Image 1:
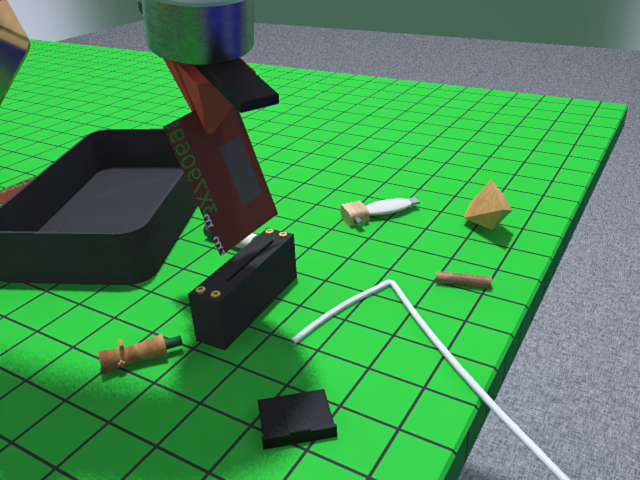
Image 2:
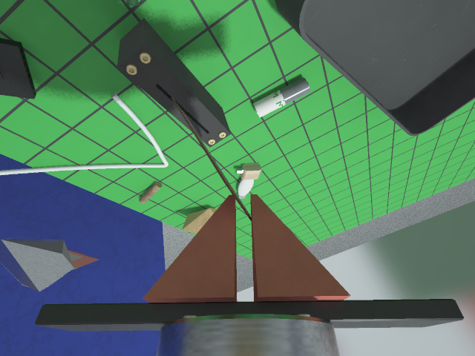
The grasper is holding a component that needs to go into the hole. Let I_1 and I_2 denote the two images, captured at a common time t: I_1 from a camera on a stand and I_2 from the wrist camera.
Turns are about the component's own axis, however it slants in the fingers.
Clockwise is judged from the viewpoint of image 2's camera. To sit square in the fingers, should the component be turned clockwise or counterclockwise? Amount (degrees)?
22° clockwise
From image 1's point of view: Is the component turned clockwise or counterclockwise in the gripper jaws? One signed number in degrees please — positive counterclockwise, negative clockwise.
+22
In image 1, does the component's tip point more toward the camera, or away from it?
Away
